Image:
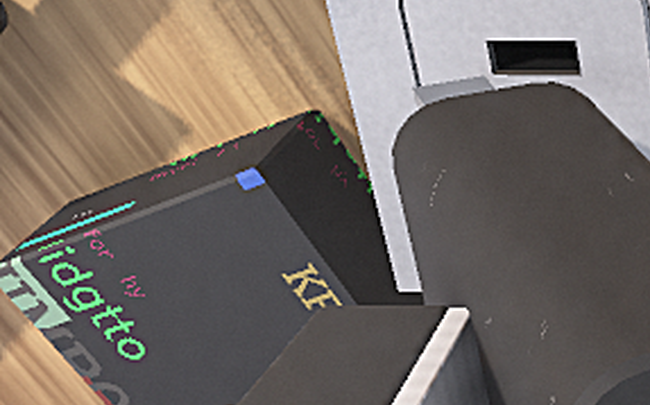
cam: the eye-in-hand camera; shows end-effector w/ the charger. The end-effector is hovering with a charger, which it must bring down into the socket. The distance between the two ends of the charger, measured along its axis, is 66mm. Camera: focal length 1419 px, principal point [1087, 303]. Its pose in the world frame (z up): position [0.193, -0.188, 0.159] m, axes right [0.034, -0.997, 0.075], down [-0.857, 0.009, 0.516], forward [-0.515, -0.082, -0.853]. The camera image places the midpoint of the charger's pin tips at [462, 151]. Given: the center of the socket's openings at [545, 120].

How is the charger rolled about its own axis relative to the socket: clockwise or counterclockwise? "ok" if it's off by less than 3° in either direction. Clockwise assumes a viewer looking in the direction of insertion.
ok
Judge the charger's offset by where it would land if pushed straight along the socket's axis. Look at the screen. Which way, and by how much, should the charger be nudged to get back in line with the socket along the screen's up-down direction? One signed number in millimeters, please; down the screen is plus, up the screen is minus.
-1 mm
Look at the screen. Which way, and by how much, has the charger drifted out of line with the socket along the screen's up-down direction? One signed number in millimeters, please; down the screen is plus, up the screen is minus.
+1 mm
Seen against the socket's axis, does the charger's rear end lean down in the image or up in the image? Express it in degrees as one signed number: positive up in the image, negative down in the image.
1
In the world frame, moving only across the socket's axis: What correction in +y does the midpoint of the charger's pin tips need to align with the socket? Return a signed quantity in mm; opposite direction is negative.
-7
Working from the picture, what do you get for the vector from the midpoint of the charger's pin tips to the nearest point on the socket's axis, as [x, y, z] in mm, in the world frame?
[1.5, -6.9, 0.0]
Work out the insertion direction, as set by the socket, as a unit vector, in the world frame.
[0.00, 0.00, -1.00]
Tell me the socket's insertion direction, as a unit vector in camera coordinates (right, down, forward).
[-0.07, -0.52, 0.85]
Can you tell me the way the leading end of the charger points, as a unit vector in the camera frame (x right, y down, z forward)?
[-0.56, -0.42, 0.72]
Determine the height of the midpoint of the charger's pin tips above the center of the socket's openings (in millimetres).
4 mm
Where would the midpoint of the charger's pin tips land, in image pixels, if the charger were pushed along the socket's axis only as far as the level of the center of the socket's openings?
[474, 134]
